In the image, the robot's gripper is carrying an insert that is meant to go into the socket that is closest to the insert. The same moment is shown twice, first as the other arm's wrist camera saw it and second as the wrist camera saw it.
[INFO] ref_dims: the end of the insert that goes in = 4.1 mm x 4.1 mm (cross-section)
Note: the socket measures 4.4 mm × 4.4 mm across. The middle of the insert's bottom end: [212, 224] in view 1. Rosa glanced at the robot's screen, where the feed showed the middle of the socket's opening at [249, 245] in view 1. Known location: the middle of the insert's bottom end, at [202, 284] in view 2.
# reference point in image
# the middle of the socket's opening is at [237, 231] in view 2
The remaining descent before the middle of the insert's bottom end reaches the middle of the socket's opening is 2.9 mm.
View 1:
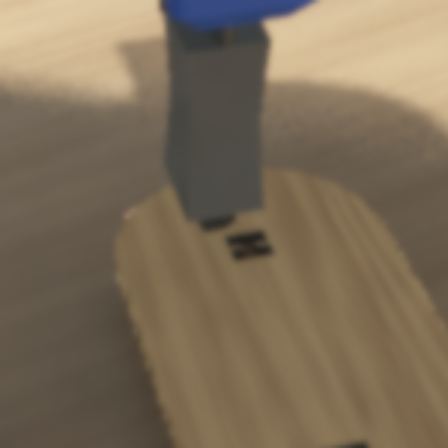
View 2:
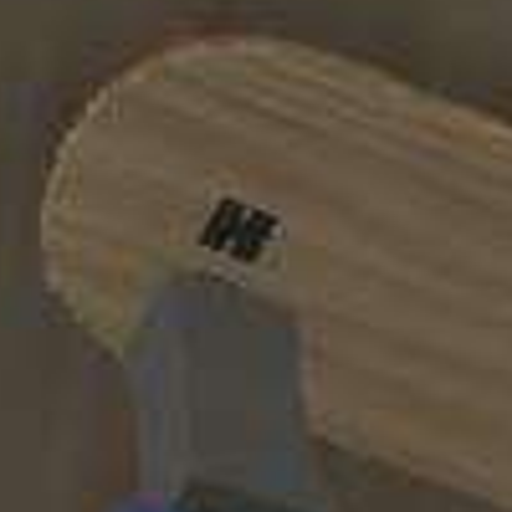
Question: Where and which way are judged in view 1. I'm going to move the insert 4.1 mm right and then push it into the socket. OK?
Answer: No. Swing the insert's rear end 4.3° away from the camera, pivoting on its tip. Then make that move, and guide it straight in.
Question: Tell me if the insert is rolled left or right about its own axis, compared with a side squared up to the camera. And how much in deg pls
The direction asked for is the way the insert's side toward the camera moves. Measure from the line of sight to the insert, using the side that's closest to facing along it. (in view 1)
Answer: Can't tell exactly from this view: probably between 8.0° right and 39.0° right. I'd look again from closer, or from another side.
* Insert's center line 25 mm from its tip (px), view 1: [214, 43]
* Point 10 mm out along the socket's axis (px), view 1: [249, 174]
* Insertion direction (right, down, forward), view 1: [0.01, 0.79, 0.62]
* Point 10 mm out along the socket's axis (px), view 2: [241, 306]
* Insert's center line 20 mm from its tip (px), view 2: [225, 461]
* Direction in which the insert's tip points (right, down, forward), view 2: [0.01, -0.48, 0.88]
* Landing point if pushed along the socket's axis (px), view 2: [201, 263]
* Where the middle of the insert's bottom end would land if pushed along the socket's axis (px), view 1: [213, 244]
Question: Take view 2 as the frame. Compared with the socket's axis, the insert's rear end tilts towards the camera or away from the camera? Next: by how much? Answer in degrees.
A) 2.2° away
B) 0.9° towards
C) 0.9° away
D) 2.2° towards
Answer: A
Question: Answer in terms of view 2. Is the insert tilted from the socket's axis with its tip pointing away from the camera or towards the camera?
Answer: Towards
